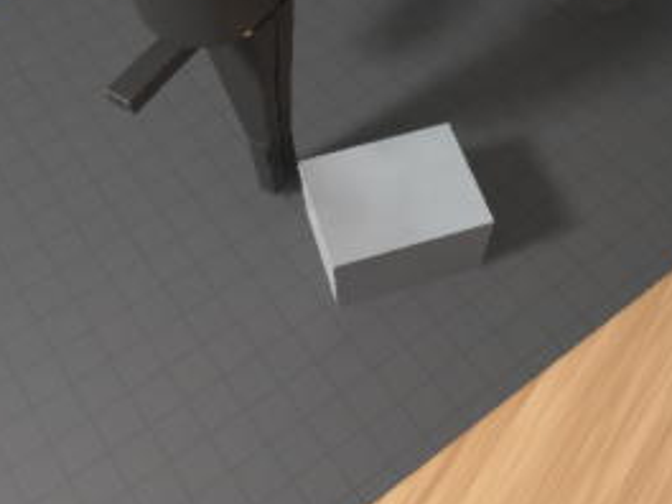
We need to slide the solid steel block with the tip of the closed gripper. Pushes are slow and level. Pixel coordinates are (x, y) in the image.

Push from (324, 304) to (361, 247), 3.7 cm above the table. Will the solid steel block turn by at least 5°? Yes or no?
Yes
